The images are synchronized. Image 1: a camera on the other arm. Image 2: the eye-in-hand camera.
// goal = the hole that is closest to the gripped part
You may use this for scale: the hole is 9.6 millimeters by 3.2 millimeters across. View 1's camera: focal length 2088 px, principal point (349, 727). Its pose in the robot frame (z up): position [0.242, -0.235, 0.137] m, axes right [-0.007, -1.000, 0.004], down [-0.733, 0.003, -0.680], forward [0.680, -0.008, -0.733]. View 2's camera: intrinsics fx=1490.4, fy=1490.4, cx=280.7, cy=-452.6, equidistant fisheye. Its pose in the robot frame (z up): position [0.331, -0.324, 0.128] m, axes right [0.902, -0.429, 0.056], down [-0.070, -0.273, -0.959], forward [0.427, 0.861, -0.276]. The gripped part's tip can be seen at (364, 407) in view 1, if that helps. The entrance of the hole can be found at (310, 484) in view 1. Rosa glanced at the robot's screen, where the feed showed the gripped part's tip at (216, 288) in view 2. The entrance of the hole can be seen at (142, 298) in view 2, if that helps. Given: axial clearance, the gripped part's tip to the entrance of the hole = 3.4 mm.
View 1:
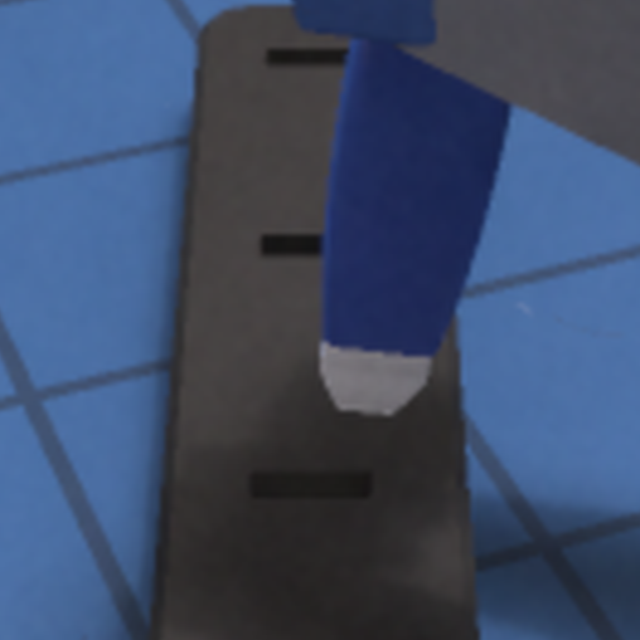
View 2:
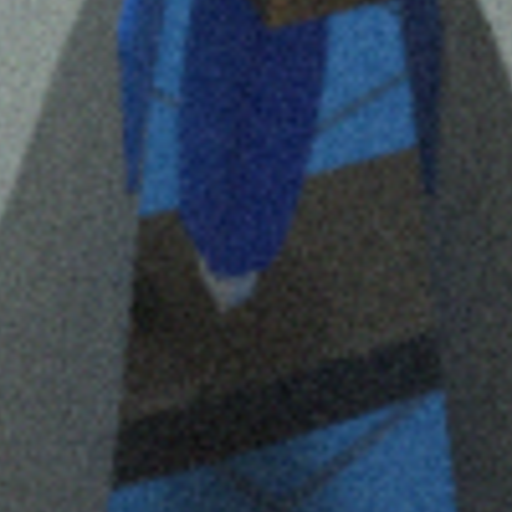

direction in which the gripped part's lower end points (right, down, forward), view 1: [-0.15, 0.68, 0.72]
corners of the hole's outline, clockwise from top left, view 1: (249, 470), (371, 470), (371, 497), (248, 498)
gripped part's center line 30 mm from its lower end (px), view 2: (256, 45)

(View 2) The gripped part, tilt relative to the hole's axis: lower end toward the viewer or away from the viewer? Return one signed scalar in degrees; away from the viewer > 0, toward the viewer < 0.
8

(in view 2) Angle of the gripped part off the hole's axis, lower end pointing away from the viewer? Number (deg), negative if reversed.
8
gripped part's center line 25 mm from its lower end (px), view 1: (420, 124)

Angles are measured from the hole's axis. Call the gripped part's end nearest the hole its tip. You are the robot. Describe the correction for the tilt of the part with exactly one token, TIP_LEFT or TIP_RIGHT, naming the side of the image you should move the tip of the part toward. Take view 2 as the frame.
TIP_RIGHT

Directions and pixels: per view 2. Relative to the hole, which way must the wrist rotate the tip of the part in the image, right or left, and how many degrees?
Right, 4 degrees
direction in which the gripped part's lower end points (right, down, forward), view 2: [-0.12, 0.91, 0.40]

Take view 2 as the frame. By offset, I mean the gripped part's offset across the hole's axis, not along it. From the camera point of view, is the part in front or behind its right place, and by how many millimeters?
In front, 1.9 mm

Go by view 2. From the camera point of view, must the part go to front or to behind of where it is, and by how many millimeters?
To behind, 1.9 mm
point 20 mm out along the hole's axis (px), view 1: (307, 267)
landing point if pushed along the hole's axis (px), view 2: (215, 315)
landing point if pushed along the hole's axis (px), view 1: (364, 441)
